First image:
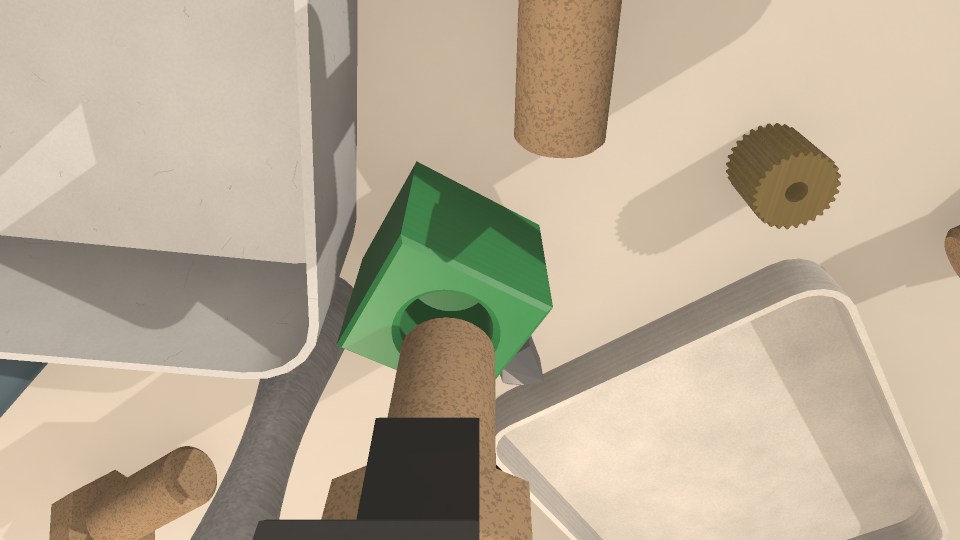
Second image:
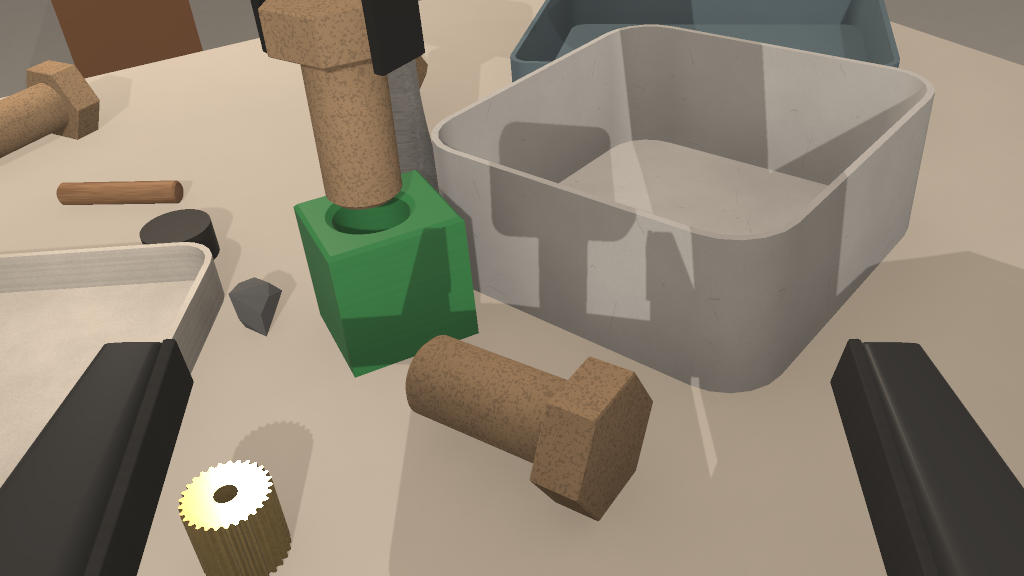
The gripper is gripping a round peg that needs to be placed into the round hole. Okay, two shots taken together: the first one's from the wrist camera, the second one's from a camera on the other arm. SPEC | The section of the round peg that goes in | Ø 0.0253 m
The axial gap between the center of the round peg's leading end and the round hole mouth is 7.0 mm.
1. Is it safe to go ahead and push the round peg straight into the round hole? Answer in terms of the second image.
Not yet. Shift the round peg 1 mm to the right and 1 mm further from the camera. Then slide it straight in.
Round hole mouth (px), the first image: [446, 334]
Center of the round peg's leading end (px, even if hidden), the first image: [448, 350]
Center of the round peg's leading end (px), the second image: [364, 193]
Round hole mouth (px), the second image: [370, 210]
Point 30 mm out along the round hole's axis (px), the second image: [354, 128]
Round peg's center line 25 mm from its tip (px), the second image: [353, 123]
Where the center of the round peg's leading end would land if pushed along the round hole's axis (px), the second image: [368, 211]
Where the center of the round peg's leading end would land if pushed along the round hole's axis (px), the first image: [449, 334]
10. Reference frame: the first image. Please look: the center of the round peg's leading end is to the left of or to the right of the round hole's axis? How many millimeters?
1 mm right
